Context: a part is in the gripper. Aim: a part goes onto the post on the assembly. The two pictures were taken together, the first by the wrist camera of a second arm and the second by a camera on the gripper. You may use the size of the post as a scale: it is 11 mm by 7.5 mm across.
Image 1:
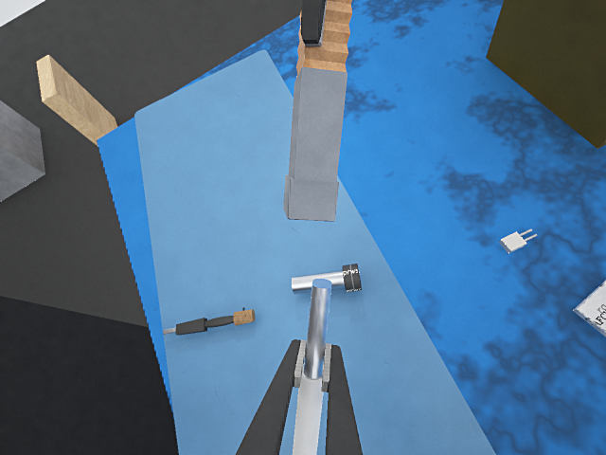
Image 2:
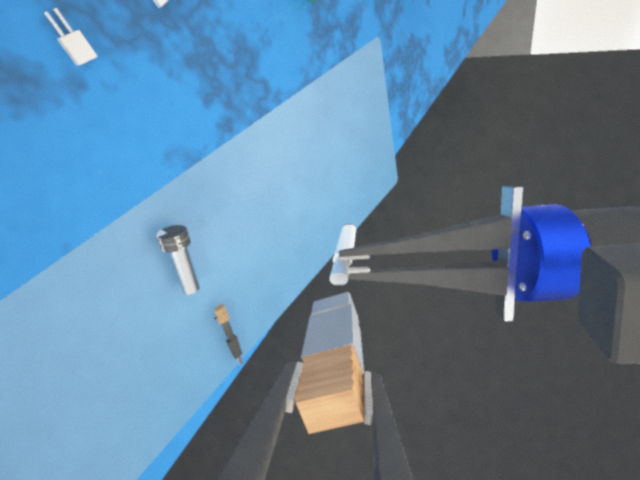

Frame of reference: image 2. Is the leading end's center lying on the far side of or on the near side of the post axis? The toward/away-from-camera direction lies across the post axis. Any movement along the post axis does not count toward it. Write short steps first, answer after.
Image 2: leading end at (335, 310), post at (338, 278)
Image 1: leading end at (307, 214), post at (322, 283)
Let g be the gap along the axis, d the offset away from image 2's camera, and s the offset to the right in image 2
s ≈ 1.7 mm
In image 2 it looks 16.9 mm out along the axis: 0.37 g + 0.93 d - 0.01 s = 16.9
In image 1 it looks 24.4 mm out along the axis: 0.94 g + 0.09 d - 0.33 s = 24.4
Solving: g = 25.8 mm, d = 7.9 mm
So: Far side
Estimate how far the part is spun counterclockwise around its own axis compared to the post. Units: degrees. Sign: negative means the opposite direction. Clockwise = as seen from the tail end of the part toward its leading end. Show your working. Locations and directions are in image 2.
Across its leading end, its midline runs from (317, 315) to (353, 305)
Matched to the post, that would run from (316, 310) to (354, 310)
So it's rolled about 16° counterclockwise
So: +16
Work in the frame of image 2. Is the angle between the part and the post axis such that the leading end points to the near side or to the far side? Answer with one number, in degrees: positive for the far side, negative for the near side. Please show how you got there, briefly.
If it were straight, the part would be seen about 27° from end-on
It's seen about 27° from end-on
Its tail end leans 27 - 27 = 0°
So: 0
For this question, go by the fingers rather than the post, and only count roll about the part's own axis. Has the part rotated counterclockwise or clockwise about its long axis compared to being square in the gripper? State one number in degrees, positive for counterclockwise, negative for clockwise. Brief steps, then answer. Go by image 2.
Across its leading end, its midline runs from (317, 315) to (353, 305)
Square in the fingers, that would run from (316, 308) to (354, 312)
So it's rolled about 23° counterclockwise
So: +23
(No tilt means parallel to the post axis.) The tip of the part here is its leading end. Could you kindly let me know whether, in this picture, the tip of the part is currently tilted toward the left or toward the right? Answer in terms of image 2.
The tip is tilted toward the left.
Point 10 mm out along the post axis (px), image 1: (324, 258)
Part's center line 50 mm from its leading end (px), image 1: (319, 69)
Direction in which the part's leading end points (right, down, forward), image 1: [-0.08, 0.97, 0.23]
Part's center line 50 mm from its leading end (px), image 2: (332, 369)
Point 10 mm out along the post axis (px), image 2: (337, 285)
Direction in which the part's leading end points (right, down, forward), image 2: [0.07, -0.25, 0.97]
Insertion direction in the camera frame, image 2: [0.13, -0.25, 0.96]
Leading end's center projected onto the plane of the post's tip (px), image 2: (339, 291)
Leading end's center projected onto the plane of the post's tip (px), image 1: (301, 280)
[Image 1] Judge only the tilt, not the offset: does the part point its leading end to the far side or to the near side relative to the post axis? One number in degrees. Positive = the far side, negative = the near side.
+3
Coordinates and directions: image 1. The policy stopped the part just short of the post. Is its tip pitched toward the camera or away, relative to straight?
Its tip is pitched away from the camera.
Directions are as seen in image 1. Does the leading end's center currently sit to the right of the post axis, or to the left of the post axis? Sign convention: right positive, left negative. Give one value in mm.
-8.1
